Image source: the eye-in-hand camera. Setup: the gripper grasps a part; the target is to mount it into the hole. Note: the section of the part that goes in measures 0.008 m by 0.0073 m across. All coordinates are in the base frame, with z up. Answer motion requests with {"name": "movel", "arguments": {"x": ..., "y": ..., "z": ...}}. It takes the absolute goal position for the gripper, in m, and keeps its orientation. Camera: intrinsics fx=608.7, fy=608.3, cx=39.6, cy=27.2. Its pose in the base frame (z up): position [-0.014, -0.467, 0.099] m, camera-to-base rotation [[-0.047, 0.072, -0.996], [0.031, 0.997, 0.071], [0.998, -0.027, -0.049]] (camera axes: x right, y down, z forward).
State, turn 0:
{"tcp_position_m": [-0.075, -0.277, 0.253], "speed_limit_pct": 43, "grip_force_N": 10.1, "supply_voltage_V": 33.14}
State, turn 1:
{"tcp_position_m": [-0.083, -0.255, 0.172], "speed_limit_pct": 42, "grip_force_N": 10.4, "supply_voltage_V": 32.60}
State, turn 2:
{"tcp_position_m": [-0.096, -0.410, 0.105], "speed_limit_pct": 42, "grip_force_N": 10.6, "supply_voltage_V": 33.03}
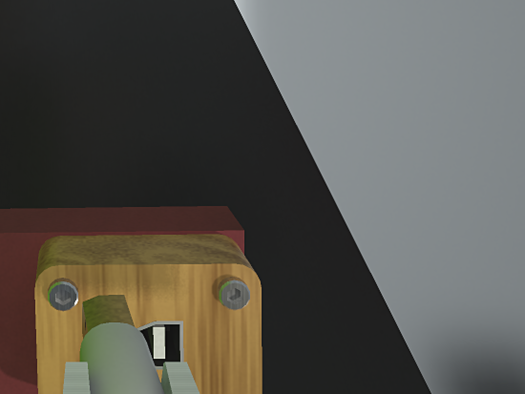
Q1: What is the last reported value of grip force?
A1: 10.6 N

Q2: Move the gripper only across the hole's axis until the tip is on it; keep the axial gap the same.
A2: {"name": "movel", "arguments": {"x": -0.096, "y": -0.397, "z": 0.116}}
